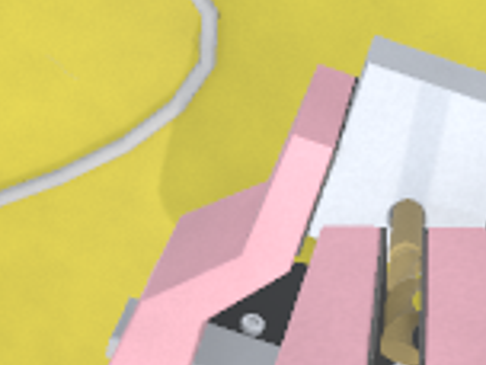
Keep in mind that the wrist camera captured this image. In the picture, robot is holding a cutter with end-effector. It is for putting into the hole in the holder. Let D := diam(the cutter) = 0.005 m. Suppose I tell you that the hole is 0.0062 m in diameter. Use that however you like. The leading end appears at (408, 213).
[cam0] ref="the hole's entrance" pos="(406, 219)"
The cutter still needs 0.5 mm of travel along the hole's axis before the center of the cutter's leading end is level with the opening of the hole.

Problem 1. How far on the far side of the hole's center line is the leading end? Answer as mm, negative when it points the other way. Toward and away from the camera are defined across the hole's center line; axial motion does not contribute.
-1.3
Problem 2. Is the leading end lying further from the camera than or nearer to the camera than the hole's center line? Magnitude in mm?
Nearer, 1.3 mm
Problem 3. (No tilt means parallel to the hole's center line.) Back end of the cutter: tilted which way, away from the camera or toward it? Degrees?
Toward the camera, 11.1°
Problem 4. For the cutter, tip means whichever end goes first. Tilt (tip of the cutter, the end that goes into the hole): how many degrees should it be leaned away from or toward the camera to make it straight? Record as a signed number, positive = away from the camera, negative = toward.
-11.1°
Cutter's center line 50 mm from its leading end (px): (403, 314)
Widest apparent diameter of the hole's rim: 38 px
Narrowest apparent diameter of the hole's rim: 34 px
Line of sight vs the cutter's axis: 13.3°
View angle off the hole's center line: 24.8°
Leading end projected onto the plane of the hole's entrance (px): (408, 212)
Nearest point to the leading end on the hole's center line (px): (406, 220)
